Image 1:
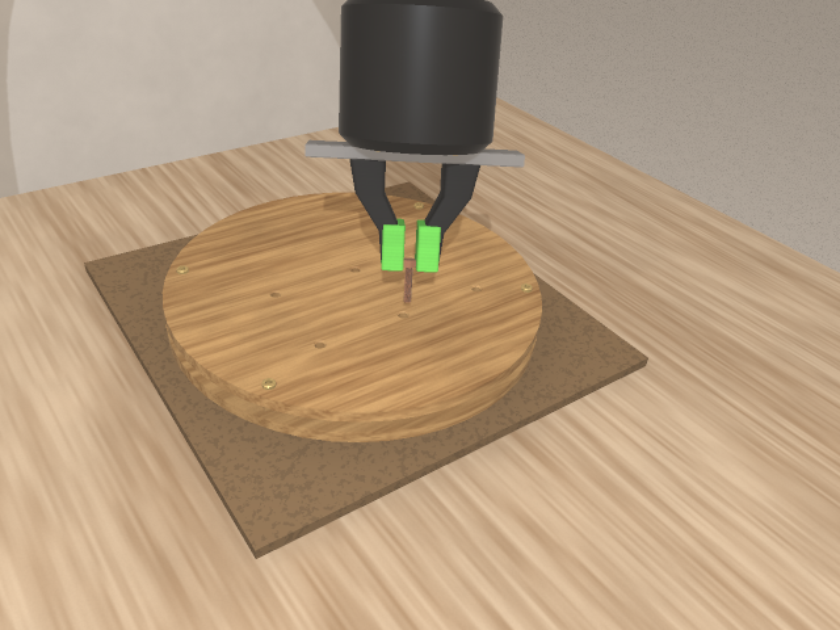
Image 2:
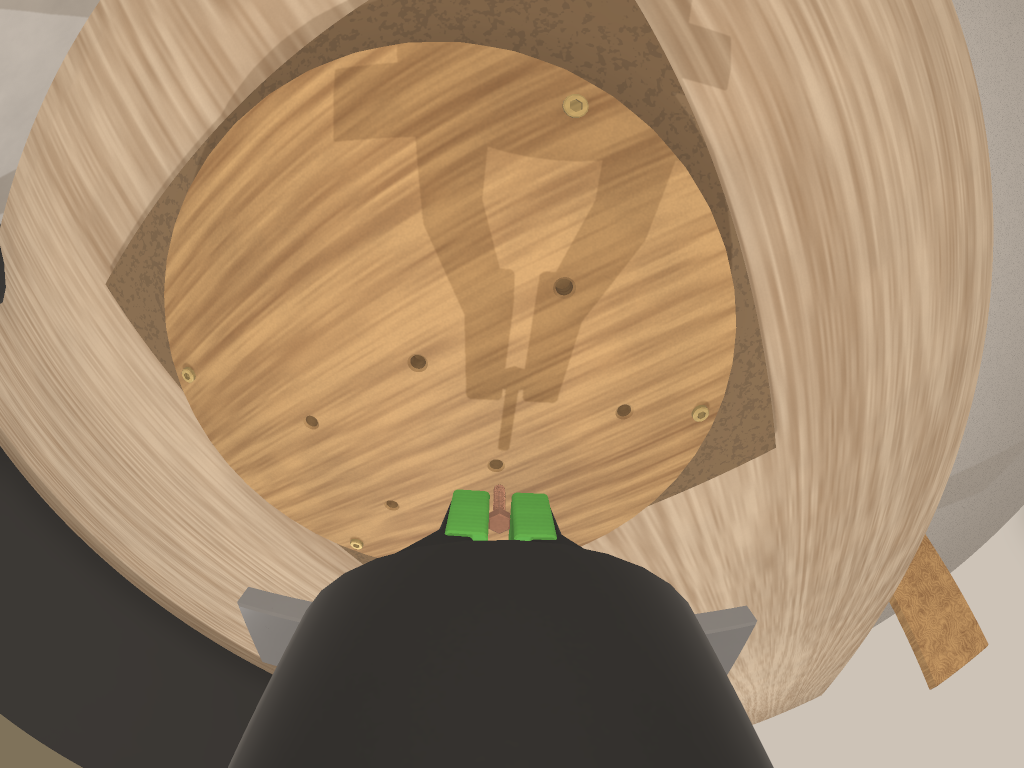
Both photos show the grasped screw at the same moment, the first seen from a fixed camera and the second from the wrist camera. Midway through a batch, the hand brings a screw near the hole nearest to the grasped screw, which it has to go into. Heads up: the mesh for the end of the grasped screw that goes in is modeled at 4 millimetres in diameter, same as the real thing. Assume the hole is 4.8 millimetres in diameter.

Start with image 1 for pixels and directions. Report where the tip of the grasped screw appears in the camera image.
(407, 301)

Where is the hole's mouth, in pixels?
(403, 314)

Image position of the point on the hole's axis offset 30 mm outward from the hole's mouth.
(407, 265)

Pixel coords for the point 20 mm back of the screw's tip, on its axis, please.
(409, 263)

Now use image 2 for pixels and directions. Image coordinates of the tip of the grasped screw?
(499, 489)

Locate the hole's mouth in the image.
(496, 465)

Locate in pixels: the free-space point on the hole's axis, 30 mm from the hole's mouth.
(494, 533)

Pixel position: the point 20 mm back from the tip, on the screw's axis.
(499, 521)

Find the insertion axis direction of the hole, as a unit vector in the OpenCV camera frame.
[0.00, -0.54, 0.84]

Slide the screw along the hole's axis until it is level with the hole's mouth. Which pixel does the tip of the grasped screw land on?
(499, 469)

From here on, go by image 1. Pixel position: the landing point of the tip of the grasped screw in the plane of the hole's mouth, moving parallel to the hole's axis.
(406, 316)

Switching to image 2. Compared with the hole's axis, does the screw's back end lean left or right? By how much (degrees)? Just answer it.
0°

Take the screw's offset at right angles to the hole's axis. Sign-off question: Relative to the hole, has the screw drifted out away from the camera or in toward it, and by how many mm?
Out away from the camera, 2 mm

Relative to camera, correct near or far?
Near

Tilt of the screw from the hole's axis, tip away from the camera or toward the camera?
away

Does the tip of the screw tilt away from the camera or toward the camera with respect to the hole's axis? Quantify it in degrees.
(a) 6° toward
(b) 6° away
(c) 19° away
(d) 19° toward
c

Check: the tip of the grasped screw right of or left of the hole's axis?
right

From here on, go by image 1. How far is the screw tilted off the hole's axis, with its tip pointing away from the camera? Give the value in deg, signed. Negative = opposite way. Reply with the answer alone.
-19

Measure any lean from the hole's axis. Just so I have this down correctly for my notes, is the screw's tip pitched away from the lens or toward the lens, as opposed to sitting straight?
Toward

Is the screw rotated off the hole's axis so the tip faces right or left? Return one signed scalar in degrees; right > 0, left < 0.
2

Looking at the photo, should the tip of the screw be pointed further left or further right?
It should be pointed further left.
